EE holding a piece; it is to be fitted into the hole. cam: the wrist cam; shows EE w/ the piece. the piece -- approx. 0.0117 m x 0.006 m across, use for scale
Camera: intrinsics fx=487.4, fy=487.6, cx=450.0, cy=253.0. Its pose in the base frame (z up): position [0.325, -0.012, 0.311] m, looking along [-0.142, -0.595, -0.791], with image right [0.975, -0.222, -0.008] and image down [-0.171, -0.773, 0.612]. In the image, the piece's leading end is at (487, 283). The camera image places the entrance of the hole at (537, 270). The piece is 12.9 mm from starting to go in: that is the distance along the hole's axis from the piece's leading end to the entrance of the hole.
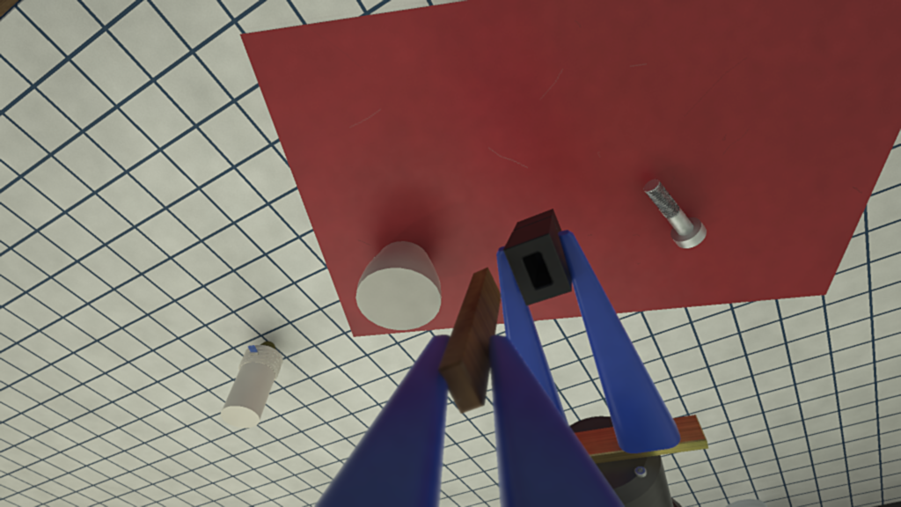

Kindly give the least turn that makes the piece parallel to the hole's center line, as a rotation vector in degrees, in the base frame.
[-1, -4, 2]

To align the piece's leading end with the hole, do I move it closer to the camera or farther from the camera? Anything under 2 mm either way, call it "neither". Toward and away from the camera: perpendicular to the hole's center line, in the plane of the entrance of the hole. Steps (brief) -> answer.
Leading end at (487, 283), hole at (537, 270)
Gap along the axis ≈ 12.9 mm
Pushed straight in, it lands at (492, 273)
Its miss has a component of 18.0 px farther from the camera
Scale that way ≈ 2.48 px/mm
Offset = 18.0 / 2.48 = 7.3 mm
Final answer: Closer

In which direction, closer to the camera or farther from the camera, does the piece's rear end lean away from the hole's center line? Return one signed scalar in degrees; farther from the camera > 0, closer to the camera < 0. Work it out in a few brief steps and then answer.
If it were straight, the piece would be seen about 20° from end-on
It's seen about 18° from end-on
Its rear end leans 20 - 18 = 2° closer to the camera, so its leading end points farther from the camera
Final answer: -2

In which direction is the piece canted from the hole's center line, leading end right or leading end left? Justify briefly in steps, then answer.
Leading end at (487, 283)
50 mm back along its center line: (473, 340)
If it were straight, that would be at (458, 340)
The difference has a component of 13.6 px right
At about 3.75 px/mm, that's 13.6 / 3.75 = 3.6 mm
Its rear end leans asin(3.6 / 50) = 4° that way, so its leading end points left
Final answer: Left

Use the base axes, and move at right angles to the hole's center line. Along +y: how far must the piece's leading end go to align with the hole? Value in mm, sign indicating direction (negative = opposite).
-0.1

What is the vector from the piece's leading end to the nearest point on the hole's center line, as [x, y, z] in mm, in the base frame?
[17.1, -0.1, 2.5]

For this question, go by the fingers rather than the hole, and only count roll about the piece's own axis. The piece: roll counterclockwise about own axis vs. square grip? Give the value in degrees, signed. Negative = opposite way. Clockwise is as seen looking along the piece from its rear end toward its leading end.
26

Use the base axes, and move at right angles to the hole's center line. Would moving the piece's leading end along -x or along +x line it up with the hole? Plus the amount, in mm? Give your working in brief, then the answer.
Move right ≈ 15.7 mm, along [0.87, -0.38, 0.30]
Move farther from the camera ≈ -7.3 mm, along [-0.47, -0.82, 0.32]
x: 15.7 × 0.87 + -7.3 × -0.47 = 17.1 mm
Final answer: +x, 17.1 mm

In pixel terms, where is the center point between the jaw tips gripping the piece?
(470, 342)

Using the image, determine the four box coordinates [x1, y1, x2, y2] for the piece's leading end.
[474, 267, 500, 299]

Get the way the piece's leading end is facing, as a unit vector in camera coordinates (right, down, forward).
[0.15, -0.24, 0.96]

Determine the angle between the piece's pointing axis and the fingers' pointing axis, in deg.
6 degrees
